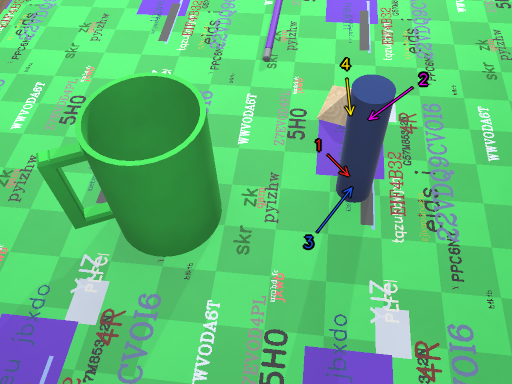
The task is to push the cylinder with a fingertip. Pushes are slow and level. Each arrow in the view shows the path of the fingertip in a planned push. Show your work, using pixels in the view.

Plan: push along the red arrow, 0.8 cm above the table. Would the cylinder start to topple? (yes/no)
Center of mass: [362, 144]
Path: [327, 154] to [348, 175]
The push is 0.8 cm up, and the edge of the base is 1.3 cm past the center of mass.
Tipping takes table friction over about 1.6, and most tables have less.
Answer: no
